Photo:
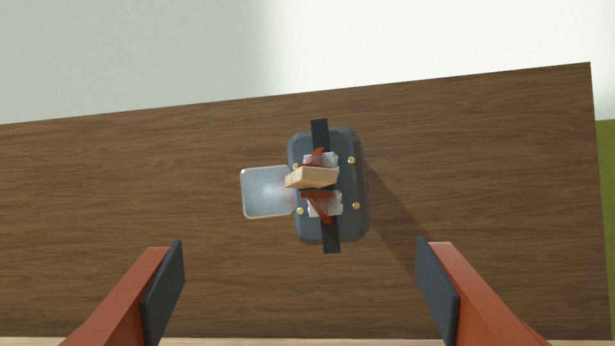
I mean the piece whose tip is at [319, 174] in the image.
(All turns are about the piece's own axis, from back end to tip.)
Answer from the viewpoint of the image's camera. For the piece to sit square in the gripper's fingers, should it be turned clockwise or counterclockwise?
Counterclockwise
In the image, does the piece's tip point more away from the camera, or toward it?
Toward
